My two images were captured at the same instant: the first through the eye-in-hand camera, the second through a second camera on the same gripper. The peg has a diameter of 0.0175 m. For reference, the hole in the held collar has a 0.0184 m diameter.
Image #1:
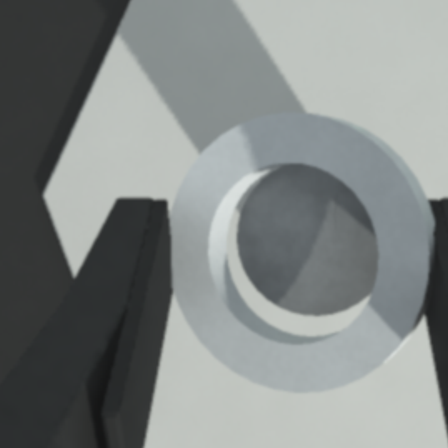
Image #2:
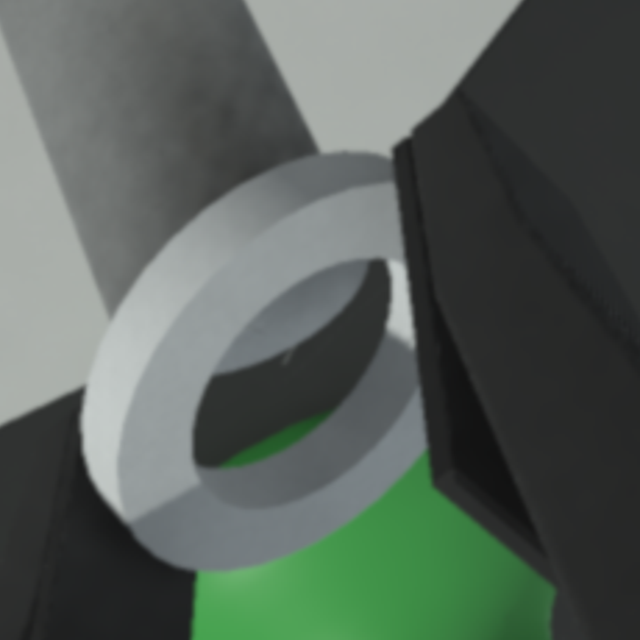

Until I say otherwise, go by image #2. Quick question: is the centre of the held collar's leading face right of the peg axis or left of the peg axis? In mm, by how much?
1 mm right
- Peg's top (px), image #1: [315, 237]
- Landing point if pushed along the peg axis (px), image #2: [249, 285]
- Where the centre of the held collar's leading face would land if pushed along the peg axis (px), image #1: [305, 245]
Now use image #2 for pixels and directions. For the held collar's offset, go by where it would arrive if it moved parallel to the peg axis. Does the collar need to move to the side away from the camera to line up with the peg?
Yes
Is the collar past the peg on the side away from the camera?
No
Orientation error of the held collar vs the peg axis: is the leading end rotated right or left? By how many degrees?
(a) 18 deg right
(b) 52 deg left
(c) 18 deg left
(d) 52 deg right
c
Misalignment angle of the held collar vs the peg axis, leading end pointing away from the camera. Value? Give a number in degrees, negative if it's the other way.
12
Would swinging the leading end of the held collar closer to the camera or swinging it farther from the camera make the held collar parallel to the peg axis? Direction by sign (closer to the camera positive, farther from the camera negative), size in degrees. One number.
12
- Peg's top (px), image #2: [245, 299]
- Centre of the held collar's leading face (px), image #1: [305, 249]
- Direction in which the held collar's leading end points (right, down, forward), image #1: [0.36, -0.08, 0.93]
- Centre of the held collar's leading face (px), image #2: [278, 350]
